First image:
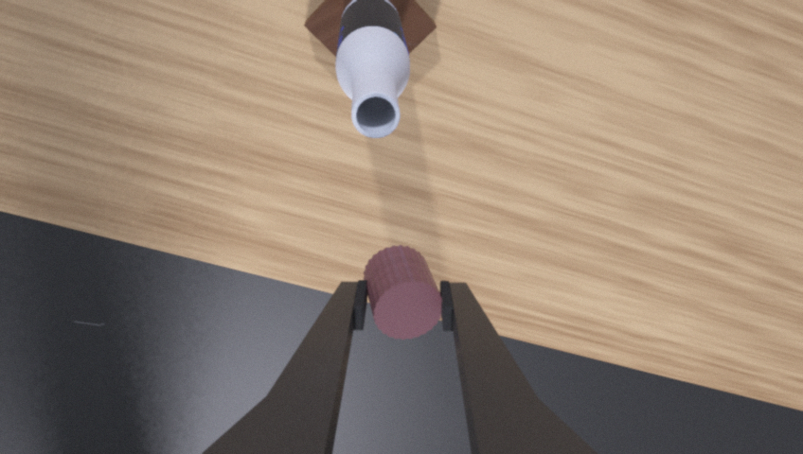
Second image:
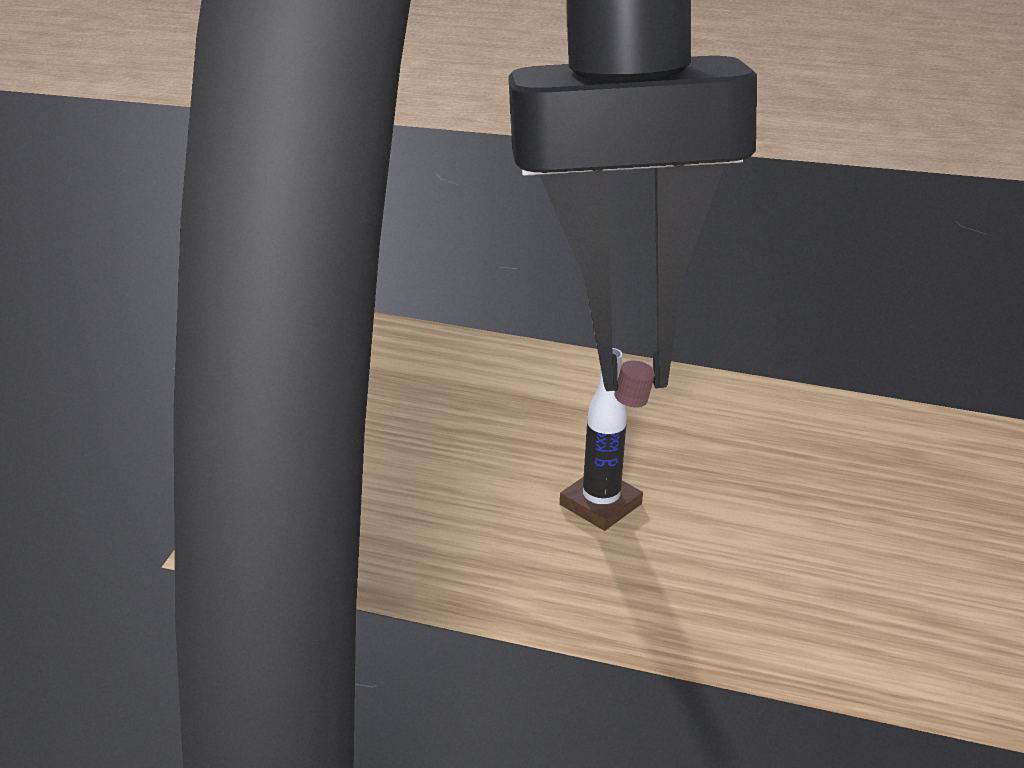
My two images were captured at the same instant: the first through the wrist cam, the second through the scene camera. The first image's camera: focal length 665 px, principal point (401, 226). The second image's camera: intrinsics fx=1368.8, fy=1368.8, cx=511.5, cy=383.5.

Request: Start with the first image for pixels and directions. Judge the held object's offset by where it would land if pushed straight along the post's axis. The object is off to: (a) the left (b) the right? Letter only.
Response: b

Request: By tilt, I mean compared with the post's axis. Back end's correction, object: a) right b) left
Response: b

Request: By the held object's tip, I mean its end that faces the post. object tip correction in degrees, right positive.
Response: 8

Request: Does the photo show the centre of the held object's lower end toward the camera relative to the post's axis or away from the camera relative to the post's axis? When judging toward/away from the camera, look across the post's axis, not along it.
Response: Away
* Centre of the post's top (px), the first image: (375, 115)
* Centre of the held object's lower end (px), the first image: (395, 273)
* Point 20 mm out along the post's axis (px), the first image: (377, 151)
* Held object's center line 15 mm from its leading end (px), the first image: (408, 309)
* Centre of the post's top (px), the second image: (611, 353)
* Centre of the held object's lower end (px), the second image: (631, 397)
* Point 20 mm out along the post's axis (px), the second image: (614, 318)
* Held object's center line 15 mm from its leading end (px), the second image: (638, 370)
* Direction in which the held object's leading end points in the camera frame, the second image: [-0.17, 0.81, 0.56]
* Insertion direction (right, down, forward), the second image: [-0.02, 0.83, 0.56]
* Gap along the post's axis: 1.3 mm
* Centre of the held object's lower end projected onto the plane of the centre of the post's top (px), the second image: (630, 399)
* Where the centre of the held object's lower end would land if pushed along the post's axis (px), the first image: (395, 270)
